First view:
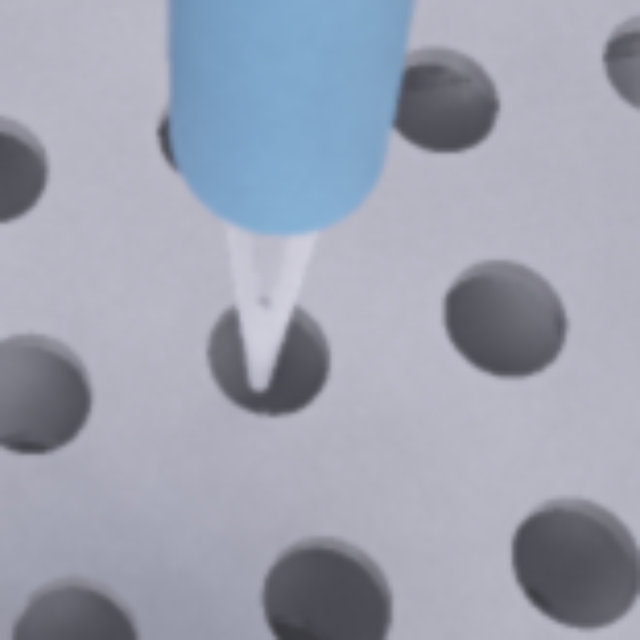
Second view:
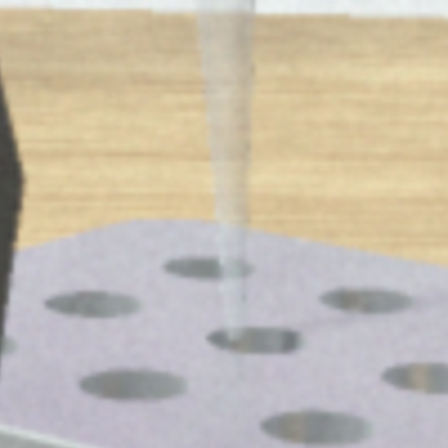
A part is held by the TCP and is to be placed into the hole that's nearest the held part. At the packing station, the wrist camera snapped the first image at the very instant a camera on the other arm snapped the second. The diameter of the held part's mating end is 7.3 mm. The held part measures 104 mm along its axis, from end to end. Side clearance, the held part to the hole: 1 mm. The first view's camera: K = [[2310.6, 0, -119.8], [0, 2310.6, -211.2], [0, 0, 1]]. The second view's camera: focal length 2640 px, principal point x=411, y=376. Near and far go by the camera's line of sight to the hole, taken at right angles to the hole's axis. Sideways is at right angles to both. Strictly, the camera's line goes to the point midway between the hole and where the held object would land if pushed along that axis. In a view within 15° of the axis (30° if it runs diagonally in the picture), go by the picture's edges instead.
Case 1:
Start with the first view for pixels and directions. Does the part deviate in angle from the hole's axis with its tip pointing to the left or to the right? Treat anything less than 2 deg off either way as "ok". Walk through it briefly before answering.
Tip at x=258, y=380
50 mm back along its center line: x=278, y=128
If it were straight, that would be at x=340, y=115
The difference has a component of 54.5 px to the left
At about 17.98 px/mm, that's 54.5 / 17.98 = 3.0 mm
Its tail end leans asin(3.0 / 50) = 3° that way, so its tip points to the right
Answer: right
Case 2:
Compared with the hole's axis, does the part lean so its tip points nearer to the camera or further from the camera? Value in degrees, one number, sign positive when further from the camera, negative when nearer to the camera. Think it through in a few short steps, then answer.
If it were straight, the part would be seen about 18° from end-on
It's seen about 16° from end-on
Its tail end leans 18 - 16 = 2° nearer to the camera, so its tip points further from the camera
Answer: 2
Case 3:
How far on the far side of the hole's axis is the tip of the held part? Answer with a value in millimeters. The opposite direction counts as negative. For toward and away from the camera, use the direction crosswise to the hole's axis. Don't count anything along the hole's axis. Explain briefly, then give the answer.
The first view: tip at x=258, y=380, hole at x=268, y=355
The second view: tip at x=235, y=339, hole at x=258, y=339
Let g be the gap along the axis, d the offset away from the first view's camera, and s the offset to the right in the first view
s ≈ -0.1 mm
In the first view it looks -2.0 mm out along the axis: 0.32 g + 0.95 d = -2.0
In the second view it looks 0.0 mm out along the axis: 0.96 g + 0.12 d - 0.24 s = 0.0
Solving: g = 0.2 mm, d = -2.2 mm
Answer: -2.2
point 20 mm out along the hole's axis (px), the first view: x=296, y=264
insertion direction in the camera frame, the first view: [0.05, 0.52, 0.85]
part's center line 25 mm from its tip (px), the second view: x=227, y=58
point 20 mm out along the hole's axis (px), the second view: x=266, y=118
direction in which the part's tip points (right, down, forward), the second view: [0.01, 0.97, 0.25]
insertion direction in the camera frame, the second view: [-0.05, 0.96, 0.28]
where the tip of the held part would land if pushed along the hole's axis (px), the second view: x=235, y=341
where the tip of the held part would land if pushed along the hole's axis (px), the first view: x=258, y=381
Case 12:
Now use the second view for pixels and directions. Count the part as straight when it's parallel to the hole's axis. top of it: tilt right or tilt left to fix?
right
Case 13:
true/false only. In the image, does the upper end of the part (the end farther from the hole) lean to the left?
true
